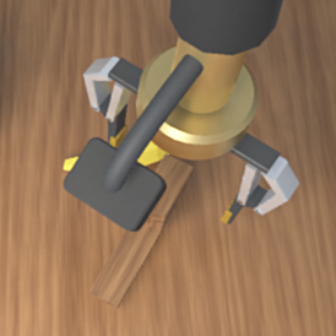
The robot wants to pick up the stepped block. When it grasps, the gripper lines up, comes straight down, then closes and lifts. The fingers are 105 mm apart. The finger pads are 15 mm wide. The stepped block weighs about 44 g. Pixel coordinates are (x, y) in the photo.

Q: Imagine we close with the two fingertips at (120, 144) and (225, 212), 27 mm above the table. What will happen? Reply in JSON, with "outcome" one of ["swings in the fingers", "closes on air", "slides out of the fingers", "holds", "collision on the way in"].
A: {"outcome": "holds"}
